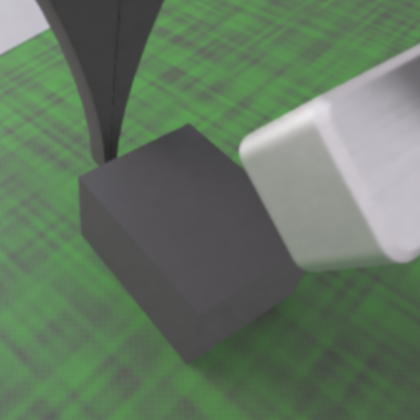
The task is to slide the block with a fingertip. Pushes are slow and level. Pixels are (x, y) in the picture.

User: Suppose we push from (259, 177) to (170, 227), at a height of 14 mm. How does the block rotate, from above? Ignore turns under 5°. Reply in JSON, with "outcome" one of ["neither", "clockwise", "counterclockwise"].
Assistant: {"outcome": "counterclockwise"}
